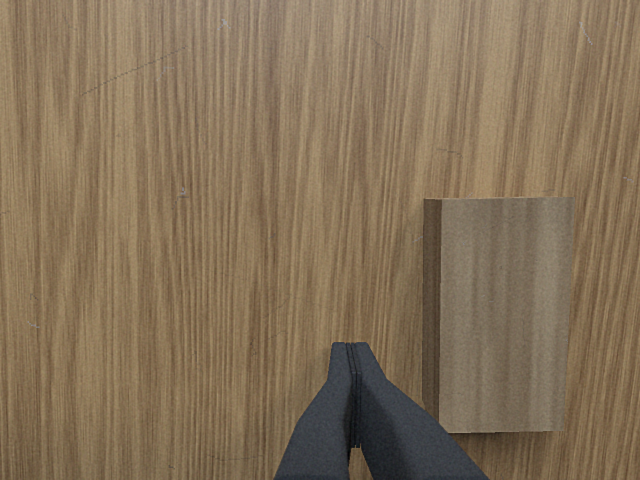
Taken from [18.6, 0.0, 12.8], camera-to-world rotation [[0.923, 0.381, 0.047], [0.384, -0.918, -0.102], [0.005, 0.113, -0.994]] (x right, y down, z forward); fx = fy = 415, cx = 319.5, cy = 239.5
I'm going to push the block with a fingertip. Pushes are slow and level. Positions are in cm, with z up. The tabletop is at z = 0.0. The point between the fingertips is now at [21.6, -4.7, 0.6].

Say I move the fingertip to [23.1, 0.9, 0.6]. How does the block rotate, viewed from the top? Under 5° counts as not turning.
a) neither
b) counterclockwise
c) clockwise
c

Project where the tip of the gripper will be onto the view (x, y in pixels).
[471, 224]

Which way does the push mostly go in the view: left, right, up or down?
up

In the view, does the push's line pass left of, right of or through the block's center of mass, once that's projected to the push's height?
Left of it
